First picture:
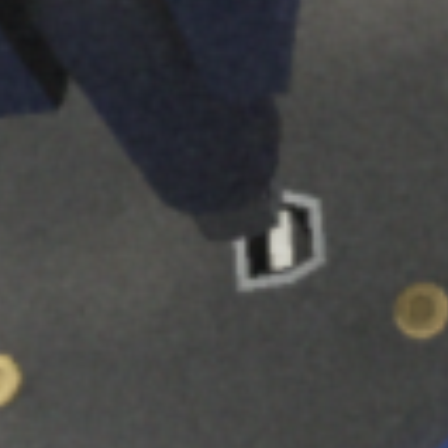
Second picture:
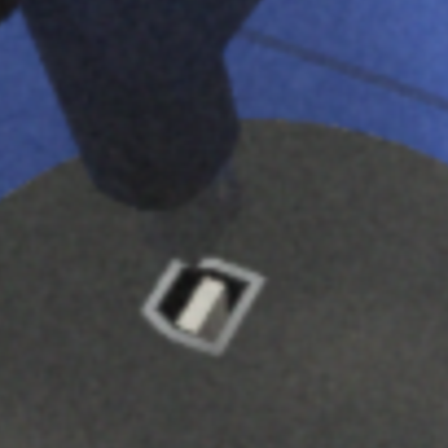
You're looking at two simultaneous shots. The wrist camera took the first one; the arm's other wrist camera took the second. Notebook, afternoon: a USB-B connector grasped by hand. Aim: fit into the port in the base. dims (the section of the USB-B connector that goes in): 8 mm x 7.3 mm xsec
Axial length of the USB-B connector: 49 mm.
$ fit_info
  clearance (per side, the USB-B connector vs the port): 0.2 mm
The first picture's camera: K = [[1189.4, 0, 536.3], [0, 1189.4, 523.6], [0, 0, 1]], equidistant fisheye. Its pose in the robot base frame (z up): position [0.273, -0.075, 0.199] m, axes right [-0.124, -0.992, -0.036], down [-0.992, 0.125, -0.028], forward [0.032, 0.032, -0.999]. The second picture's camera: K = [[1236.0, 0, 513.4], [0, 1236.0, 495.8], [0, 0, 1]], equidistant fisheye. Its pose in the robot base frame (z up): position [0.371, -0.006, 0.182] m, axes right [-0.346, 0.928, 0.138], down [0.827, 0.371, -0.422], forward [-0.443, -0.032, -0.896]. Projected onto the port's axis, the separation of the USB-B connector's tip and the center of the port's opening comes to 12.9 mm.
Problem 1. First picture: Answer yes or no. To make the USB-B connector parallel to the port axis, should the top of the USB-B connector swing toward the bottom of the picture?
yes
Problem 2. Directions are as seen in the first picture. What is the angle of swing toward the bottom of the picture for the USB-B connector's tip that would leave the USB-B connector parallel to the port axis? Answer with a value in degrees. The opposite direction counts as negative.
-7
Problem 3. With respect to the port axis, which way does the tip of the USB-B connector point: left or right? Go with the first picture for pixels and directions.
left
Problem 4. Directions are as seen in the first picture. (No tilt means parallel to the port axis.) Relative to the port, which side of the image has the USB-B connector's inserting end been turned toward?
Left
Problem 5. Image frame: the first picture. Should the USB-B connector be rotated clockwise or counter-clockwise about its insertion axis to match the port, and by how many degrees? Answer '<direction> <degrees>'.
counter-clockwise 7
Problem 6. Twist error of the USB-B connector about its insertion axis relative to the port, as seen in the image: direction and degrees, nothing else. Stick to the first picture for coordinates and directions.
clockwise 7°
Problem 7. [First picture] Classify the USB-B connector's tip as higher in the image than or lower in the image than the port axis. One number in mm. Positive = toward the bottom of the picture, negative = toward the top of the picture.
-0.1
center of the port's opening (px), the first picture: (278, 237)
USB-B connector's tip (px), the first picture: (246, 203)
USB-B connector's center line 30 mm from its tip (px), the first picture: (160, 49)
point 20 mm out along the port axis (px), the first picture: (226, 182)
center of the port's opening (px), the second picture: (200, 300)
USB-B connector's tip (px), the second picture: (189, 224)
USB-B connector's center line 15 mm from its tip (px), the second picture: (157, 128)
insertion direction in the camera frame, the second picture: [-0.14, 0.42, 0.90]
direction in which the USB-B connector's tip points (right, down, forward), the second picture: [-0.05, 0.34, 0.94]
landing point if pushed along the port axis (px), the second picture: (199, 300)
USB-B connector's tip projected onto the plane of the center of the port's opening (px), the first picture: (278, 237)
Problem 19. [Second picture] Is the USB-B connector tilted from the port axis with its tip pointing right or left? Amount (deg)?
right, 6°
